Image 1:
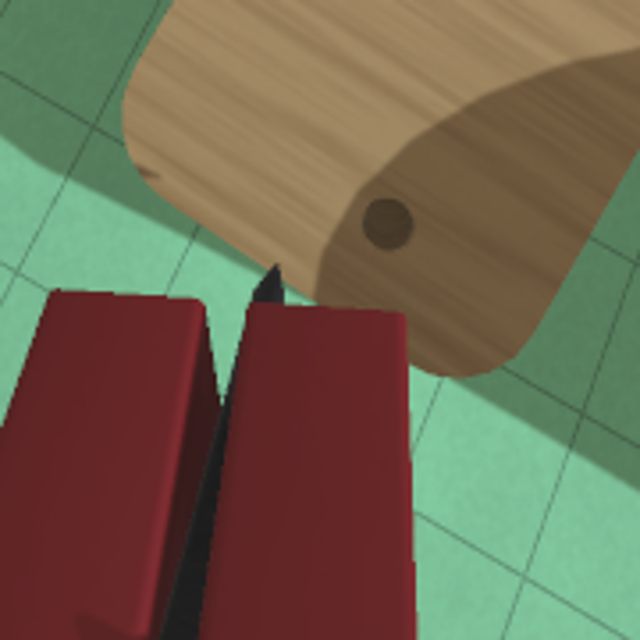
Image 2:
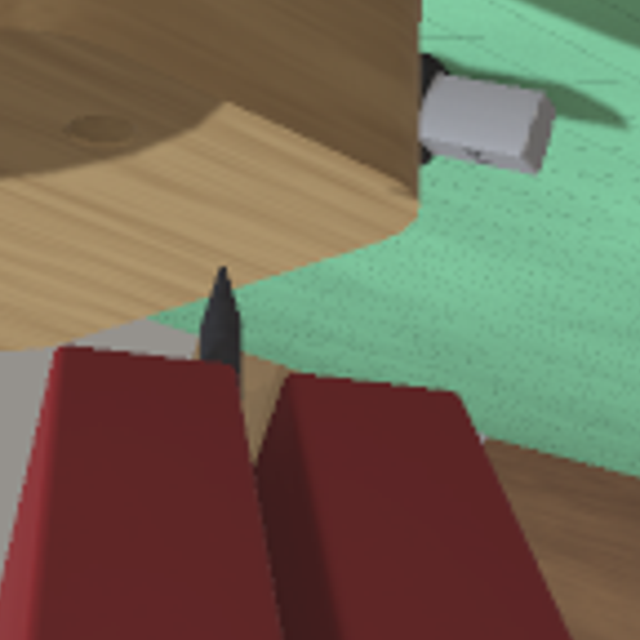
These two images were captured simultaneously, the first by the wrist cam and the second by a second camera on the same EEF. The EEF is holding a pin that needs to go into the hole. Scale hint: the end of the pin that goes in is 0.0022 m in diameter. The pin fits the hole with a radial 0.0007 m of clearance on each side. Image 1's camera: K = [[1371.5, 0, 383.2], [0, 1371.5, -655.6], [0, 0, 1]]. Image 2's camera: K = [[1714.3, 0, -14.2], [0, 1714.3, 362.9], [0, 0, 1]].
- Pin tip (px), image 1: (276, 265)
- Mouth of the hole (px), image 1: (387, 226)
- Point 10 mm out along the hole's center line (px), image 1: (376, 313)
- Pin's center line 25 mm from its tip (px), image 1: (191, 601)
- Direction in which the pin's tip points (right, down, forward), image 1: [0.09, 0.02, 1.00]
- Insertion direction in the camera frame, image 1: [0.08, 0.08, 0.99]
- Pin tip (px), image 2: (222, 267)
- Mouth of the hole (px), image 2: (102, 132)
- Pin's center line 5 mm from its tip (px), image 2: (221, 356)
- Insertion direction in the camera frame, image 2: [0.08, -0.95, 0.30]
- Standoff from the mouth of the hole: 0.65 cm
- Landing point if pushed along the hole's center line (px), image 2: (227, 153)
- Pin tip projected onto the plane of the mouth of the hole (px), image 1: (290, 212)
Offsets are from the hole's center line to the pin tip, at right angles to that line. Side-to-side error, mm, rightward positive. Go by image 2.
6.7 mm
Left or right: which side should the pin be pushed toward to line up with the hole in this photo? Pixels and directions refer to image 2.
left
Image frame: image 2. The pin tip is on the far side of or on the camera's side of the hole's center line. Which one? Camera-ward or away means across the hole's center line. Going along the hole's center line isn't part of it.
Far side
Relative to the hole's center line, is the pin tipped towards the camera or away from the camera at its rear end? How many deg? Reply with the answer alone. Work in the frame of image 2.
Towards, 3 degrees
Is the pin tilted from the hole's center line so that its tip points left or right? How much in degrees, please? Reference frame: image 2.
Left, 1 degree
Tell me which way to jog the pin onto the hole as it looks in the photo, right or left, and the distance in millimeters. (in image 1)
Right, 6.9 millimeters
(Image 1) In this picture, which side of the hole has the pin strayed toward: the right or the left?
It has strayed toward the left.
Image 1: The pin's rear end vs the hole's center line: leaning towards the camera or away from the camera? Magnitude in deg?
Away, 4 degrees
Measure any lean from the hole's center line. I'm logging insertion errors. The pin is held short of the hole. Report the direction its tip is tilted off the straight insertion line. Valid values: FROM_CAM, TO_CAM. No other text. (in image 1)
TO_CAM
